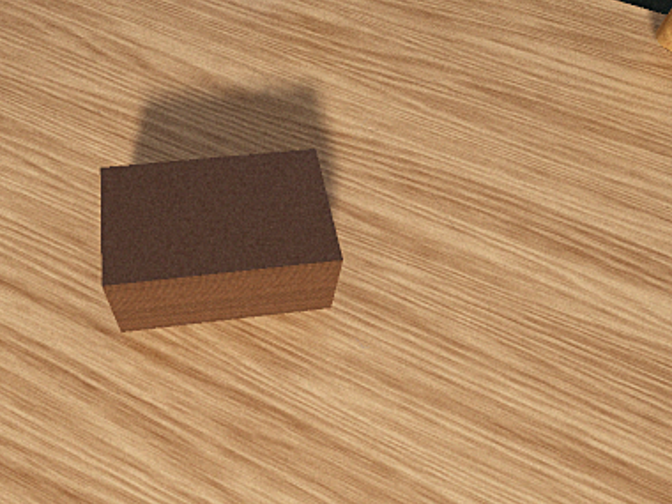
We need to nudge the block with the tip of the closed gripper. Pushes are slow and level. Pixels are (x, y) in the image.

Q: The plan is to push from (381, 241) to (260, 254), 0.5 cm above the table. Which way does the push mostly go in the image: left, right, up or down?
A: left

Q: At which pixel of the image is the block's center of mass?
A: (218, 239)

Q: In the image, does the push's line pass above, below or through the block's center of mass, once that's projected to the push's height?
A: Through it

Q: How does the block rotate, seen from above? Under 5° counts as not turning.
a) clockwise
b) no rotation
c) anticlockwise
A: b
